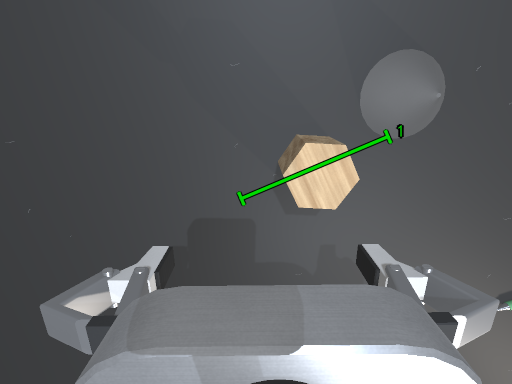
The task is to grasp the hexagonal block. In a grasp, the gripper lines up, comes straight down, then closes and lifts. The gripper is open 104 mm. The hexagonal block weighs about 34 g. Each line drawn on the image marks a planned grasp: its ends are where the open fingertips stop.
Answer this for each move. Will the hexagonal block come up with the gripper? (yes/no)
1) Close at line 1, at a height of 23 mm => yes
